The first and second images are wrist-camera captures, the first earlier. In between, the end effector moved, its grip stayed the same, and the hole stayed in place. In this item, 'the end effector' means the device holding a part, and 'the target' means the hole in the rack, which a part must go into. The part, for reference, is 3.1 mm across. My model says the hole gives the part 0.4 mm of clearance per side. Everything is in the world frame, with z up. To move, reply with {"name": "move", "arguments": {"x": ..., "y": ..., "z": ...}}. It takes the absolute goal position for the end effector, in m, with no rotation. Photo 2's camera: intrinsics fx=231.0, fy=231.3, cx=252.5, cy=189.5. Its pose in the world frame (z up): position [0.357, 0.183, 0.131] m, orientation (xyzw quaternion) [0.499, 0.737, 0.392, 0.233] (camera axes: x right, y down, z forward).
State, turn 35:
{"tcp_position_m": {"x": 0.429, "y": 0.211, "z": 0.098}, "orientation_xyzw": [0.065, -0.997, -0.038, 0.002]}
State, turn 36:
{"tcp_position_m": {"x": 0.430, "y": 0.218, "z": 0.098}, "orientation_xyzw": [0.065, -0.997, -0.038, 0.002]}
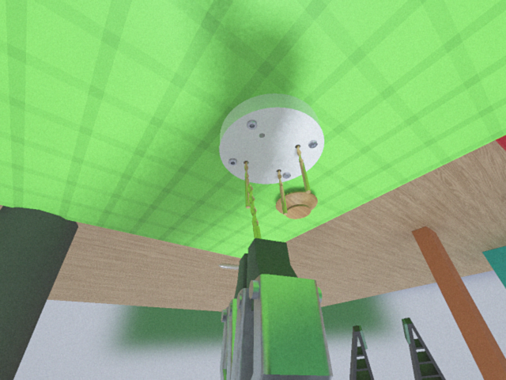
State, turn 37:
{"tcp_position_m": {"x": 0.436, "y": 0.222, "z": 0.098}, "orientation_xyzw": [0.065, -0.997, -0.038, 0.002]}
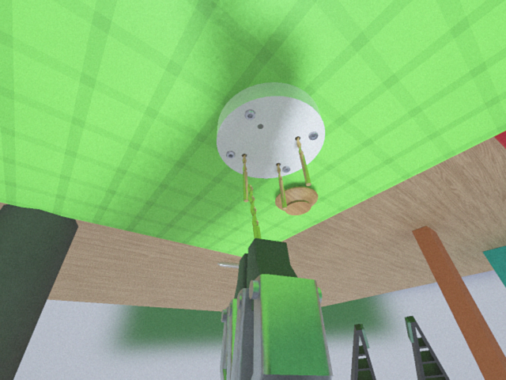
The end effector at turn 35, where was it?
{"x": 0.429, "y": 0.211, "z": 0.098}
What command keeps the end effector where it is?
{"name": "move", "arguments": {"x": 0.436, "y": 0.222, "z": 0.098}}
